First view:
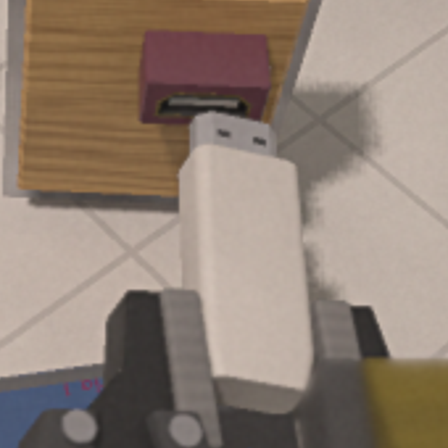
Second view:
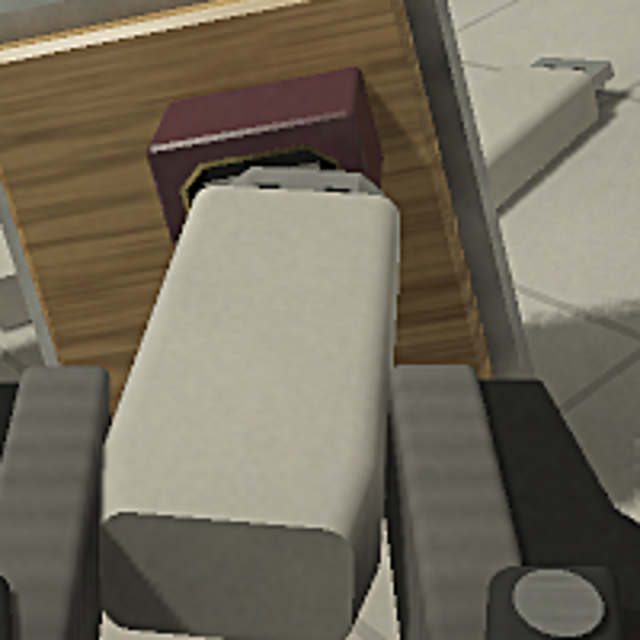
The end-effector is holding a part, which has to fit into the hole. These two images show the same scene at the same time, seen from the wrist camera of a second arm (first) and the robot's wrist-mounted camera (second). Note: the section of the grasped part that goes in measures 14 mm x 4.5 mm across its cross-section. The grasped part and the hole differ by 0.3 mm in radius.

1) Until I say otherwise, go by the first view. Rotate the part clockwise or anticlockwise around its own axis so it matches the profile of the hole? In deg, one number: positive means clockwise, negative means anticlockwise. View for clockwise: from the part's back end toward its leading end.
-15
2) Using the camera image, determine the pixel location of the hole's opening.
x=203, y=106
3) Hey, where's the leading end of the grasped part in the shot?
x=234, y=125
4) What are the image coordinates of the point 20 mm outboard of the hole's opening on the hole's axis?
x=208, y=203
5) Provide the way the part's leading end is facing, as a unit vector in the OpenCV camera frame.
[0.06, -0.86, 0.50]
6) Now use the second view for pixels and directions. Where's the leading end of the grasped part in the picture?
x=306, y=191
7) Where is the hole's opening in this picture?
x=261, y=182
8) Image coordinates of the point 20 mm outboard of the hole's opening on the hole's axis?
x=230, y=293
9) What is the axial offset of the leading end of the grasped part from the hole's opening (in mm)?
4.1 mm
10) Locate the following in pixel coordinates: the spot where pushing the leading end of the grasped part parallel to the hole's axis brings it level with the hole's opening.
x=310, y=171
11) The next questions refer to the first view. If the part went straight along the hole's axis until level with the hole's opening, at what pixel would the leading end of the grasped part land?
x=233, y=106
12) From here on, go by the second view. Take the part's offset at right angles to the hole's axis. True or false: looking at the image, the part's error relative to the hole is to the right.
True
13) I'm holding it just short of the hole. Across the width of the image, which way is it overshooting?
To the right.
